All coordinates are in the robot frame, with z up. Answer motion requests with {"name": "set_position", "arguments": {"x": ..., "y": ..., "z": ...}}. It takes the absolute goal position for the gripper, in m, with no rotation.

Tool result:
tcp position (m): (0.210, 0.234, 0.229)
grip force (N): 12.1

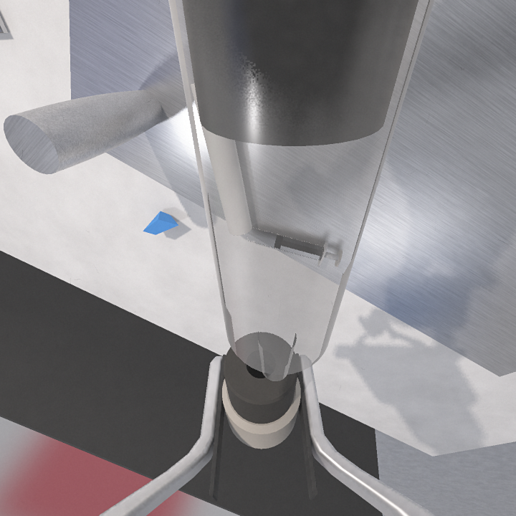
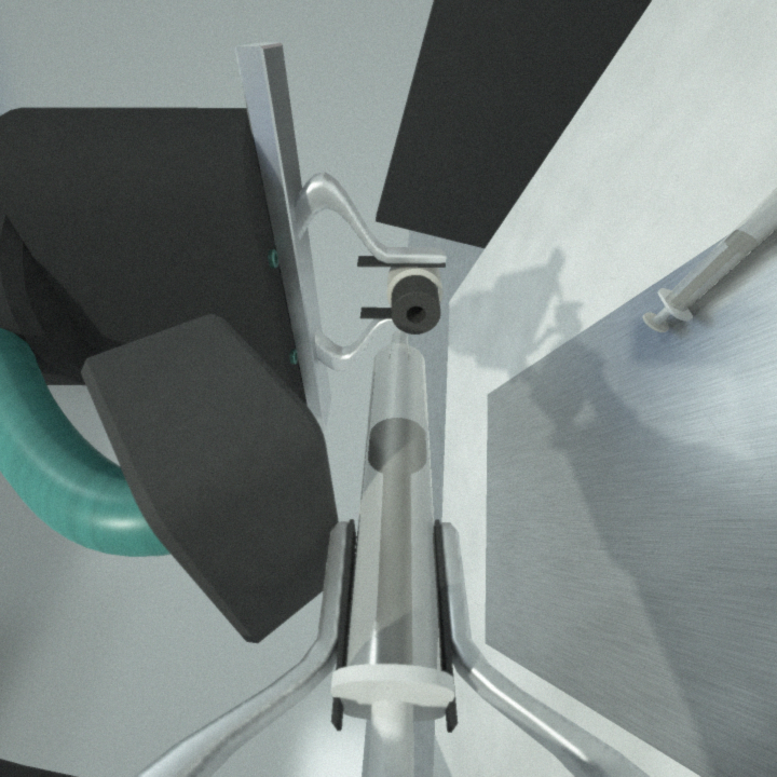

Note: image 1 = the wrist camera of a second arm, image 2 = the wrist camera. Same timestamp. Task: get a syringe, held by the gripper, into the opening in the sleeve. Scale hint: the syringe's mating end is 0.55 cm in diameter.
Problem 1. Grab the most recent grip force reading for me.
12.1 N
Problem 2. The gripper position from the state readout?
(0.210, 0.234, 0.229)
